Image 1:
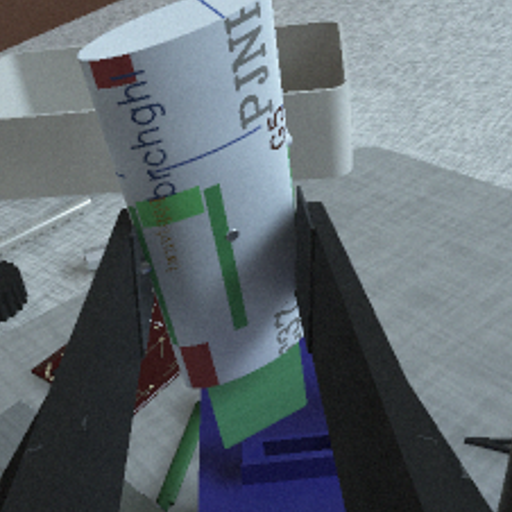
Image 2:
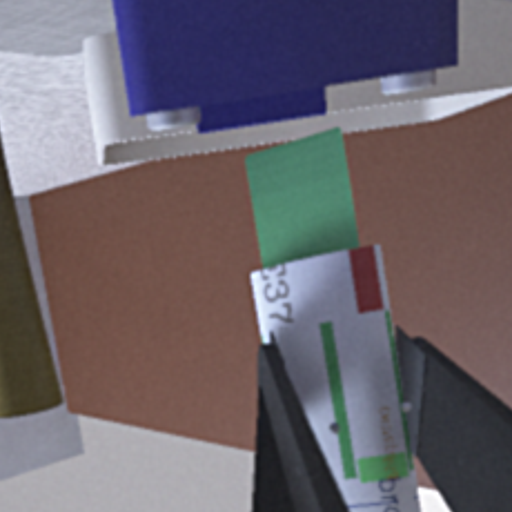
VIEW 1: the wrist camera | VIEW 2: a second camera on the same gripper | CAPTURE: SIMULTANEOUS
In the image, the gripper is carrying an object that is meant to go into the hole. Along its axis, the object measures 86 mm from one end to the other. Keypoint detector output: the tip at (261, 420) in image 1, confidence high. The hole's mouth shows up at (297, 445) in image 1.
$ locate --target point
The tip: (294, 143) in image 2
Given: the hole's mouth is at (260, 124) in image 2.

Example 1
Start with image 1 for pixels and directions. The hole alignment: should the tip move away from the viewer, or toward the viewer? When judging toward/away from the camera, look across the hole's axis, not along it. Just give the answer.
toward
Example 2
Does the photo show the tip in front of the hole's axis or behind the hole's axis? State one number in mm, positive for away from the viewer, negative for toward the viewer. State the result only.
3.4
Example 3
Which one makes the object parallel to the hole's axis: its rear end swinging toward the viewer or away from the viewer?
away
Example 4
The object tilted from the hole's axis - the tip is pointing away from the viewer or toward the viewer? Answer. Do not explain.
away
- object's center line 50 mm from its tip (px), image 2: (336, 404)
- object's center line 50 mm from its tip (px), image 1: (223, 239)
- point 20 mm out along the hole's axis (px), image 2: (270, 234)
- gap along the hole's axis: 4.4 mm
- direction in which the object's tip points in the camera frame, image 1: [0.17, 0.70, 0.70]
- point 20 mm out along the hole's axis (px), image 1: (288, 361)
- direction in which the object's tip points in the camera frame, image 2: [-0.18, -0.98, -0.07]
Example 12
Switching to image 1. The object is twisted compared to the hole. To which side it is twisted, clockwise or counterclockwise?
Counterclockwise
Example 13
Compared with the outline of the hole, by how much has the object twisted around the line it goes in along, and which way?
Anticlockwise, 24°.
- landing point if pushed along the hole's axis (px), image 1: (264, 437)
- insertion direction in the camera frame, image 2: [-0.14, -0.91, -0.40]
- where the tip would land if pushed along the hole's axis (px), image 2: (292, 118)
